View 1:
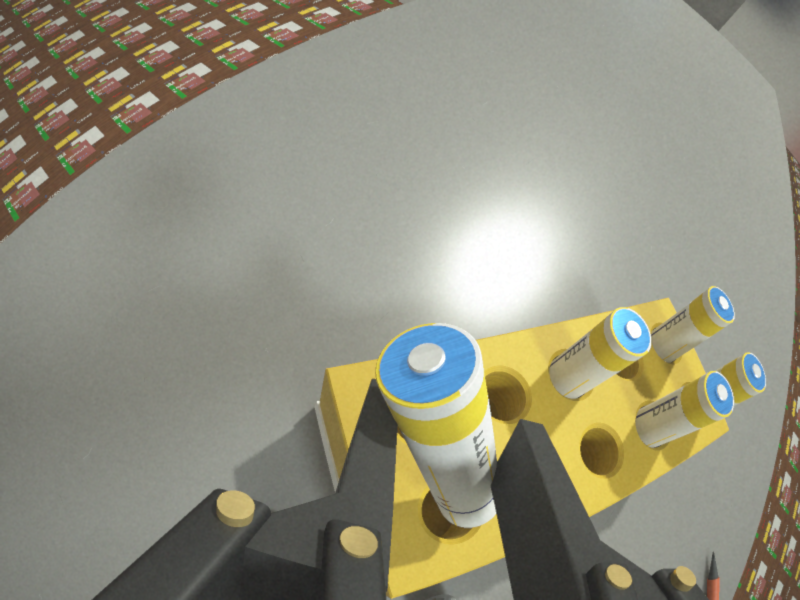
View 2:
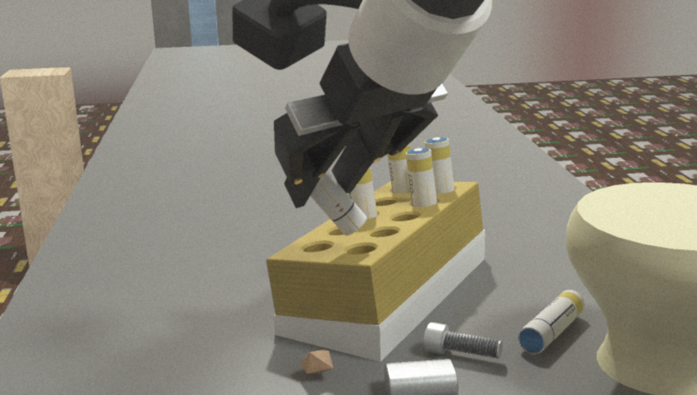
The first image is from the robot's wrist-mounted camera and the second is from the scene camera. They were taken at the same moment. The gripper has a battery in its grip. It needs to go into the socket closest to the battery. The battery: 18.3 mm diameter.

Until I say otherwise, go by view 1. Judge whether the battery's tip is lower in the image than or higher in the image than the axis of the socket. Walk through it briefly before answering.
Tip at [470, 498], socket at [452, 510]
Gap along the axis ≈ 14.6 mm
Pushed straight in, it lands at [453, 502]
Its miss has a component of 6.7 px toward the top of the picture
Scale that way ≈ 3.05 px/mm
Offset = 6.7 / 3.05 = 2.2 mm
Answer: Higher
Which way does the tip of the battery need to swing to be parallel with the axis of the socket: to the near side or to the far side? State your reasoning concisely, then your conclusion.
Tip at [470, 498]
50 mm back along its center line: [441, 408]
If it were straight, that would be at [565, 468]
The difference has a component of 86.4 px to the near side
At about 4.65 px/mm, that's 86.4 / 4.65 = 18.6 mm
Its back end leans asin(18.6 / 50) = 22° that way, so its tip points to the far side
Answer: Near side
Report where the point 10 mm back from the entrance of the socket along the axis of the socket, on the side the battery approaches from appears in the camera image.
[463, 507]
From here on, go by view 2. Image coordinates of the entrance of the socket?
[360, 248]
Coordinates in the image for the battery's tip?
[355, 226]
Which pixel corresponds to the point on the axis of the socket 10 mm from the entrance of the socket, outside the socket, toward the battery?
[358, 233]
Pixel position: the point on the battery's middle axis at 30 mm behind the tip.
[326, 191]
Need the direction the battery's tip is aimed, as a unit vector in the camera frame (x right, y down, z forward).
[0.62, 0.72, 0.31]
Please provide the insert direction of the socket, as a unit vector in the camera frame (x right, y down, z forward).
[0.14, 0.96, 0.26]
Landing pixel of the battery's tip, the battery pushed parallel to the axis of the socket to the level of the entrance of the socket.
[358, 247]
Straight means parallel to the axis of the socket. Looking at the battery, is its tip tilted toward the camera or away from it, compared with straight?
away
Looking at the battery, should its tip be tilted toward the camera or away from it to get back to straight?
toward
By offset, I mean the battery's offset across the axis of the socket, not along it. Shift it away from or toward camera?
Toward
